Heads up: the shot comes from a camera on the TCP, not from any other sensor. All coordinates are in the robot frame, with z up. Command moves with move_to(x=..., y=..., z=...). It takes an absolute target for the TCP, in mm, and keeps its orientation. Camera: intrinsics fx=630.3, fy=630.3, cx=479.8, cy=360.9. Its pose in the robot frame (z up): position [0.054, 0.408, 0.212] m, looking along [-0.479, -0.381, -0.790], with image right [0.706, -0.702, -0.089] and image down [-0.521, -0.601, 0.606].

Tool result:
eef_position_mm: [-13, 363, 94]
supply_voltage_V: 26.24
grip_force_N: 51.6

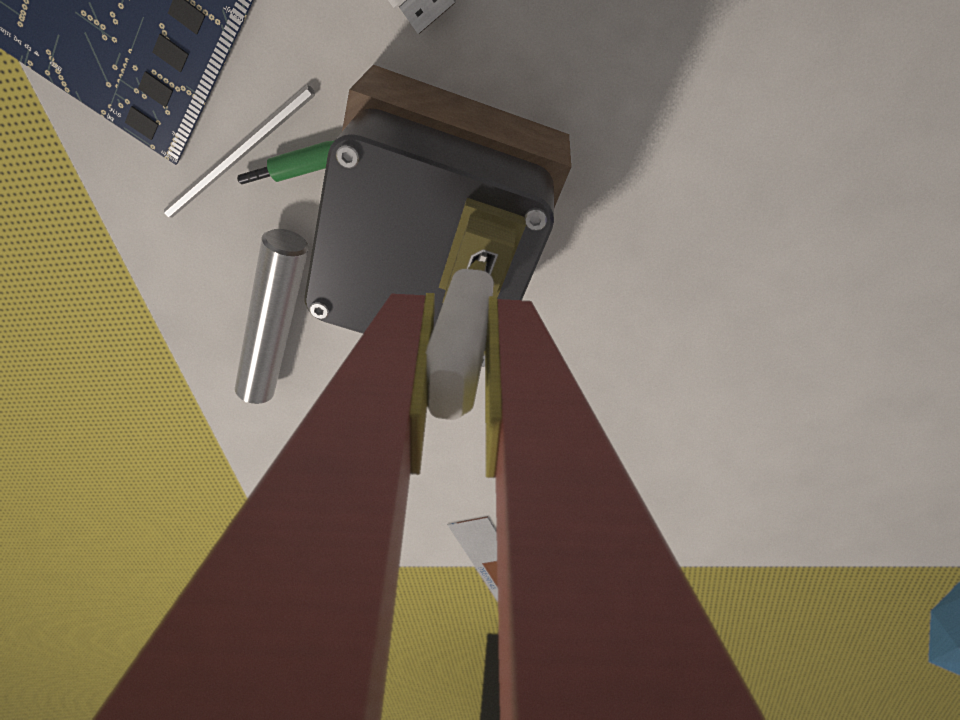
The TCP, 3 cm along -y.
move_to(x=-13, y=333, z=94)
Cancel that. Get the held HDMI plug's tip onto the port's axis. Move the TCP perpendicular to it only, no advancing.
move_to(x=-13, y=363, z=94)
